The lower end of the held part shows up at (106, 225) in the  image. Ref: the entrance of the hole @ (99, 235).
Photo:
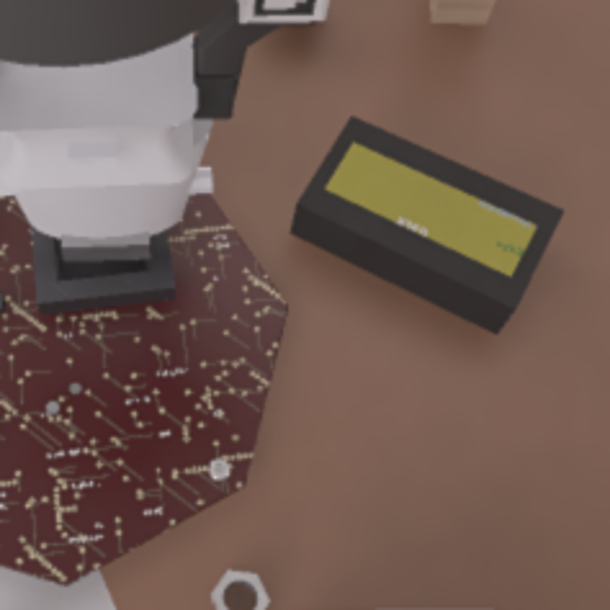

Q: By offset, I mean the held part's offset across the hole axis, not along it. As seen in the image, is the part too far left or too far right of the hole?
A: Too far right
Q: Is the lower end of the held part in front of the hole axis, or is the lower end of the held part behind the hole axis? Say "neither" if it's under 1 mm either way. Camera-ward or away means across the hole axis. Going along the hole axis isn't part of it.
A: neither
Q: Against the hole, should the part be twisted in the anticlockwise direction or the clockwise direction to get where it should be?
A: anticlockwise
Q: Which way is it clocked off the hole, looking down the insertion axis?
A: Clockwise
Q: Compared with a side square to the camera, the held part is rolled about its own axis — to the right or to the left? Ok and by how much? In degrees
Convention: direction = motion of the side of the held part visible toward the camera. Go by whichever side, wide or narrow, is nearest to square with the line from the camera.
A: 5° left
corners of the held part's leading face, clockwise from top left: (67, 192), (145, 189), (147, 259), (66, 261)
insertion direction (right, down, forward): [0.05, 0.45, 0.89]
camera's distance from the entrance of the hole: 29.7 cm
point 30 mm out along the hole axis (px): (92, 181)
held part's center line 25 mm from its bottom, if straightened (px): (101, 179)
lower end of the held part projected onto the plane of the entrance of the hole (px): (107, 233)
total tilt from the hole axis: 0°
